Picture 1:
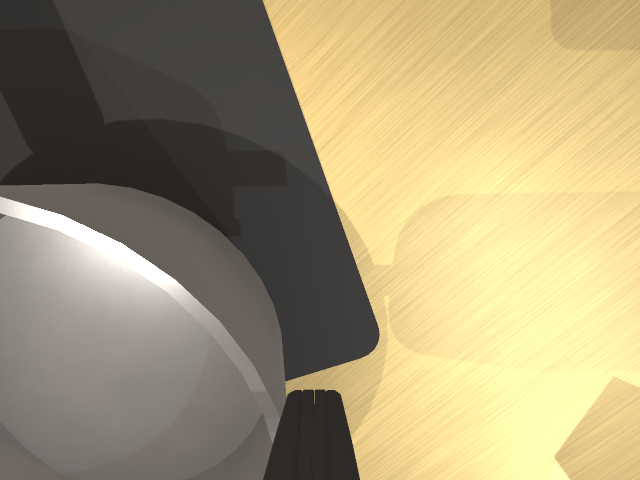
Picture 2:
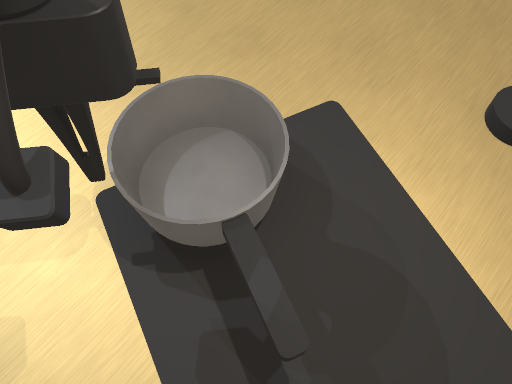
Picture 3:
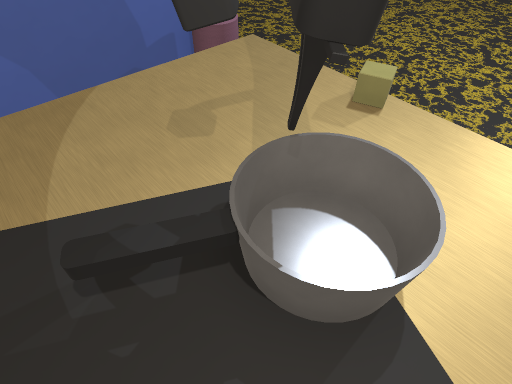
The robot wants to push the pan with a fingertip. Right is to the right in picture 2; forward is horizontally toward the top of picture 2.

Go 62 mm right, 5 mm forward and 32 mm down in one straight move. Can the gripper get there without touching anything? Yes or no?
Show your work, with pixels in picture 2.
Path of the gripper's tip: (98, 179) to (183, 193)
Height above the table: 66 mm to 34 mm
After 6 mm, a finger hits the pan at (112, 175).
Answer: No
